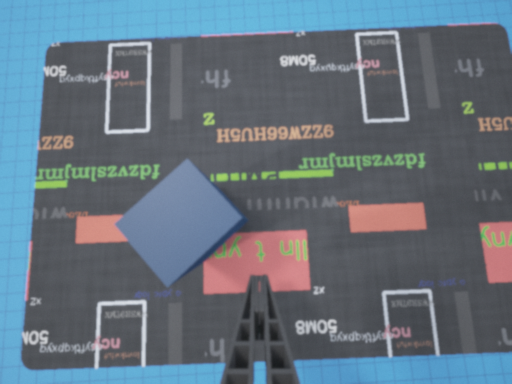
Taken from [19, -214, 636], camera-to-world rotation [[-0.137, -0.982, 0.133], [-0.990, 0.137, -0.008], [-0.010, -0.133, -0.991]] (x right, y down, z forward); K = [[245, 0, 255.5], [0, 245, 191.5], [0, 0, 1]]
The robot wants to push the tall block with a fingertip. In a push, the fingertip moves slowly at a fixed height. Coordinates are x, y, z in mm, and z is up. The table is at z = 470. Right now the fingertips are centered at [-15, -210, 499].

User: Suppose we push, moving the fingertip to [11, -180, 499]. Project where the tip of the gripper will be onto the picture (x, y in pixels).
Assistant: [198, 248]

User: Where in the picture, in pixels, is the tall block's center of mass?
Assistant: [197, 221]

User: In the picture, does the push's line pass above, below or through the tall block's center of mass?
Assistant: Below it

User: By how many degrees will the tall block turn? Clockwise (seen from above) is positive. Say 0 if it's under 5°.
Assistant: 23
